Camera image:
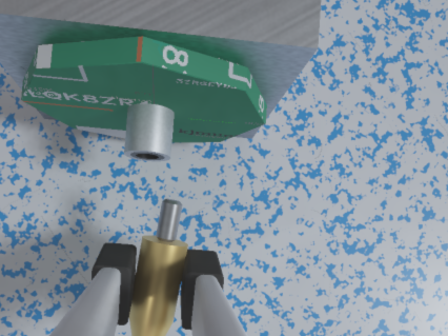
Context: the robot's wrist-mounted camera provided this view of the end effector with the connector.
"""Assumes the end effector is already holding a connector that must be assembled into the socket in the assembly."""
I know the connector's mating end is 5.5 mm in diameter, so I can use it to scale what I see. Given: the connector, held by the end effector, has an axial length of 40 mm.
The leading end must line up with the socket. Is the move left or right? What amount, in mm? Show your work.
Leading end at (172, 200), socket at (147, 156)
Gap along the axis ≈ 11.0 mm
Pushed straight in, it lands at (176, 158)
Its miss has a component of 28.8 px right
Scale that way ≈ 3.79 px/mm
Offset = 28.8 / 3.79 = 7.6 mm
=> left, 7.6 mm
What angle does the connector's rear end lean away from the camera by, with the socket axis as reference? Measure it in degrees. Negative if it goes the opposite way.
12
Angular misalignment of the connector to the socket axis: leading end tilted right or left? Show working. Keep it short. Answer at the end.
Leading end at (172, 200)
30 mm back along its center line: (152, 308)
If it were straight, that would be at (164, 314)
The difference has a component of 11.2 px left
At about 3.75 px/mm, that's 11.2 / 3.75 = 3.0 mm
Its rear end leans asin(3.0 / 30) = 6° that way, so its leading end points right
=> right
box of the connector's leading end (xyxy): [165, 198, 179, 201]
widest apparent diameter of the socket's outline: 23 px
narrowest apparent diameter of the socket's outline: 5 px
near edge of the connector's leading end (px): (172, 200)
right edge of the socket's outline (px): (159, 157)
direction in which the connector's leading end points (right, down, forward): [0.19, -0.97, -0.15]
